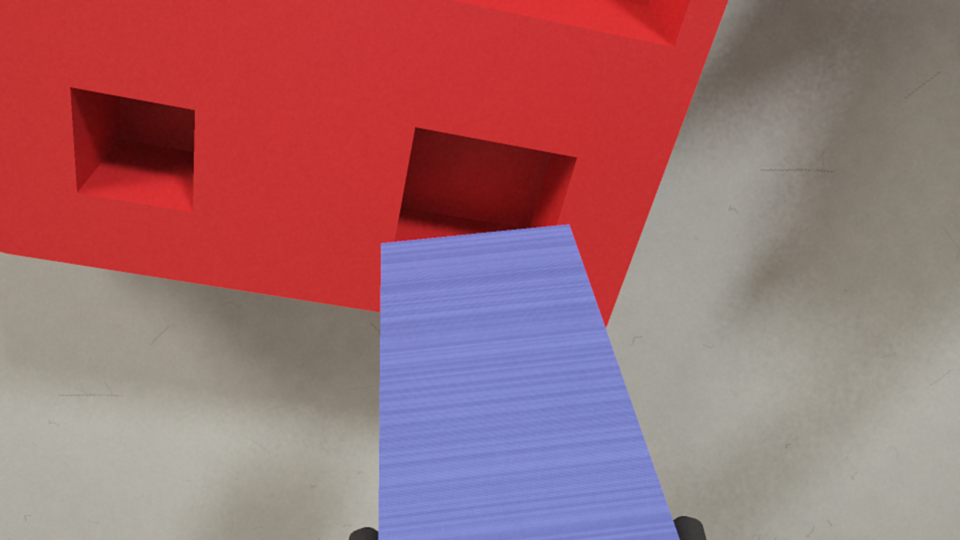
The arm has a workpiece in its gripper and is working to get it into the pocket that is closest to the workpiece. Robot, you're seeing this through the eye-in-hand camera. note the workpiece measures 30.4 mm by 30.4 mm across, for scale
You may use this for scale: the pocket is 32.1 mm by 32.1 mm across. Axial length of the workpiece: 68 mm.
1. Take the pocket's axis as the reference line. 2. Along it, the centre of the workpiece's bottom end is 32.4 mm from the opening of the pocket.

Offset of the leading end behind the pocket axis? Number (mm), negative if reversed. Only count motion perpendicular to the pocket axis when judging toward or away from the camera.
0
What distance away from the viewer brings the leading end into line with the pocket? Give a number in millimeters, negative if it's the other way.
0
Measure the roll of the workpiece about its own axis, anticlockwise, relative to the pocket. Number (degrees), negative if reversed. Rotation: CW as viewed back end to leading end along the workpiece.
15.4
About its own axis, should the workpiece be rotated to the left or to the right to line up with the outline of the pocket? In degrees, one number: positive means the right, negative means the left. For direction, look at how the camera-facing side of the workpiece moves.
15.4
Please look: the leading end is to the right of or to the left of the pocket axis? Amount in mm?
0 mm
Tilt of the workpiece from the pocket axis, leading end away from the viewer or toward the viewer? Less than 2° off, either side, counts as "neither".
neither
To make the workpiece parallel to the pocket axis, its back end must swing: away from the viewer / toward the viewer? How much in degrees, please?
toward, 0.8°
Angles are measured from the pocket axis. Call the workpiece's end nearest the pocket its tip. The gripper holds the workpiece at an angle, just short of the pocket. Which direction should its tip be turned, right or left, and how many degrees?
Right, 4.3 degrees
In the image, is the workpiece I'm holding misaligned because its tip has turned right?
No
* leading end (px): [481, 308]
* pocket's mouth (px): [480, 213]
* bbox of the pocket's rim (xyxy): [390, 127, 577, 289]
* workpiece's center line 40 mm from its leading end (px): [509, 491]
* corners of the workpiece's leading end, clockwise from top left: [381, 242], [569, 224], [568, 365], [402, 383]
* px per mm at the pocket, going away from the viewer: 4.3
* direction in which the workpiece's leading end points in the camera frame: [-0.09, -0.56, 0.82]
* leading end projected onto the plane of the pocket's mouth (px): [478, 213]
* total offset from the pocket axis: 0 mm
